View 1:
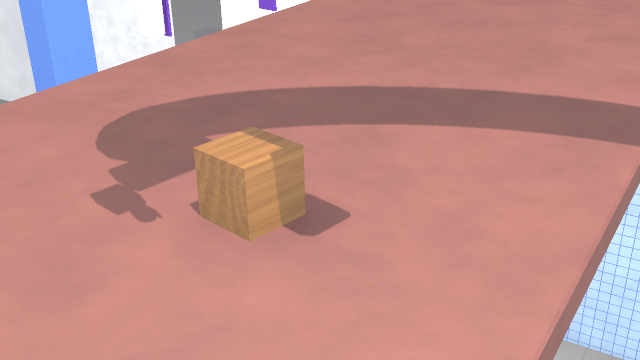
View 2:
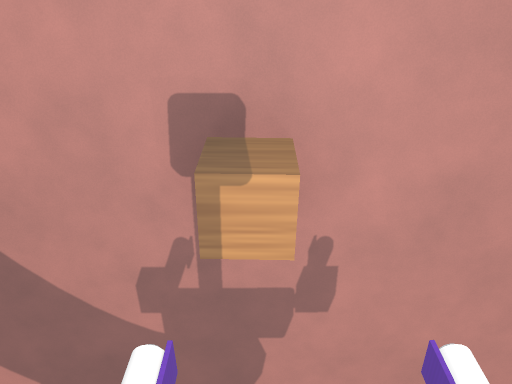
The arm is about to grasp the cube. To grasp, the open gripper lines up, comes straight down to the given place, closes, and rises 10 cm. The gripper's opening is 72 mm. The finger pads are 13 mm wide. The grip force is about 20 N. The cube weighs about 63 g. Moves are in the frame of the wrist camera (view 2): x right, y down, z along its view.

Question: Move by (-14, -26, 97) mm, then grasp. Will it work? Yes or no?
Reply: Yes
